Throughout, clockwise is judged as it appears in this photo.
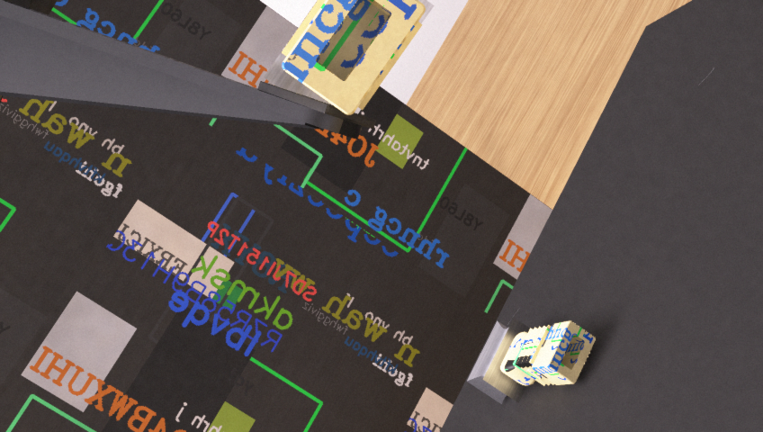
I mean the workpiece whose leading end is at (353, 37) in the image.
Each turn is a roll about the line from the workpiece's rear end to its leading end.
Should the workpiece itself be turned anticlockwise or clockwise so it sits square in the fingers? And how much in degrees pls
17° anticlockwise

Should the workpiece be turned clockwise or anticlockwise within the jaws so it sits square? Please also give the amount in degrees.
17° anticlockwise
